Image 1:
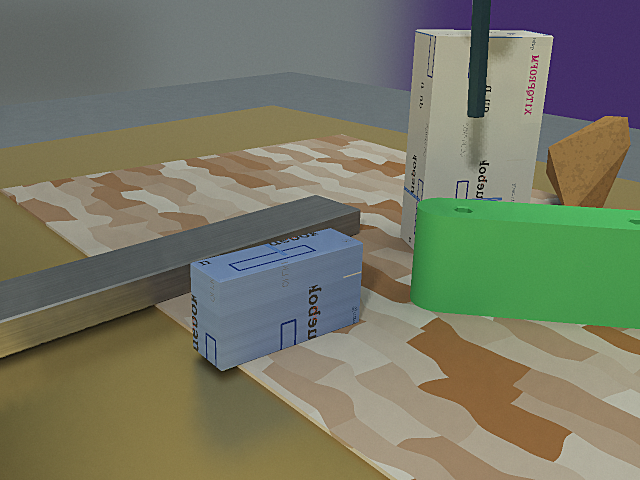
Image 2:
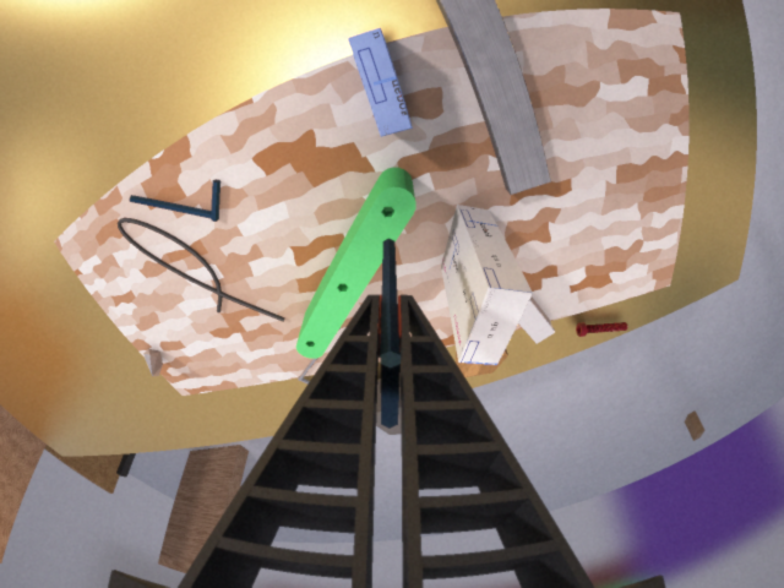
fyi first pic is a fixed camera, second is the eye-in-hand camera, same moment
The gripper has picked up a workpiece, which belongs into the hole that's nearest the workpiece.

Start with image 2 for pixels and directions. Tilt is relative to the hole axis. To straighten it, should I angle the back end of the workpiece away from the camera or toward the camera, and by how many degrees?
Away from the camera, 3.3 degrees
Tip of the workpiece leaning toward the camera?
No
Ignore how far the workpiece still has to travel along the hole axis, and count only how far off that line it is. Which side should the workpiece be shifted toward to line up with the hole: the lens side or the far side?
the lens side
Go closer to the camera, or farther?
Closer.
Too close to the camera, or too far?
Too far.
